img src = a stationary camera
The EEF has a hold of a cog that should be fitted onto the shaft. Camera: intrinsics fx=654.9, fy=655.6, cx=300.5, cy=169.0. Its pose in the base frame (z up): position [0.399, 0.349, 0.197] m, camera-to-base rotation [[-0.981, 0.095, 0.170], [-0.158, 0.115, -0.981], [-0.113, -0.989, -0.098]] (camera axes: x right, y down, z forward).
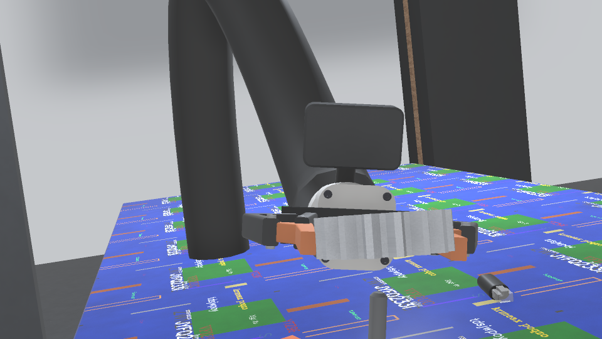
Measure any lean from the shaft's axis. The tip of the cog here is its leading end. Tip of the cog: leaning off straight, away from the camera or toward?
Toward
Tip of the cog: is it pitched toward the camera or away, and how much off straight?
Toward, 5°
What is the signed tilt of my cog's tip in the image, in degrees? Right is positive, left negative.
7°
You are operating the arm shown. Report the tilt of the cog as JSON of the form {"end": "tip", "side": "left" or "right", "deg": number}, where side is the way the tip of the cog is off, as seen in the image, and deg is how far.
{"end": "tip", "side": "right", "deg": 7}
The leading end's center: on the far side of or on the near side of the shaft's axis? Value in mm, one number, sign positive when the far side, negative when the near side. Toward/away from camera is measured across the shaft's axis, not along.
-2.8
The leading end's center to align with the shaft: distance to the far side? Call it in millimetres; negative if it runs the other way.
2.8
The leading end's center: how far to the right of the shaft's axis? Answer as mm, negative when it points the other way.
1.8
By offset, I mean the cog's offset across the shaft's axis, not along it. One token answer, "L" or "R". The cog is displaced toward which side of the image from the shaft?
R
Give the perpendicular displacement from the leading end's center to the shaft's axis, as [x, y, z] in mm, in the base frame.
[1.9, -2.7, 0.0]
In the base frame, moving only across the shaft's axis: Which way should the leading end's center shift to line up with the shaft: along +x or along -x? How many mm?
+x, 1.9 mm
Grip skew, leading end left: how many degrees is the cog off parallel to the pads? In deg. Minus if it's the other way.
-6
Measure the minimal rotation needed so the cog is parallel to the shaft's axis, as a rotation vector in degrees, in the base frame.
[-4, -7, -1]
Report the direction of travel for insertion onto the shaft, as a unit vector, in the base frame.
[0.14, 0.11, -0.98]
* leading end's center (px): (384,254)
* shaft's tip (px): (378,292)
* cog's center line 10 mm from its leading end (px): (382,229)
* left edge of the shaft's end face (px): (373,292)
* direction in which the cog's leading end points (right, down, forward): [0.07, 0.99, -0.09]
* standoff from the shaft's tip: 15.8 mm
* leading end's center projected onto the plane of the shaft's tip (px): (383,294)
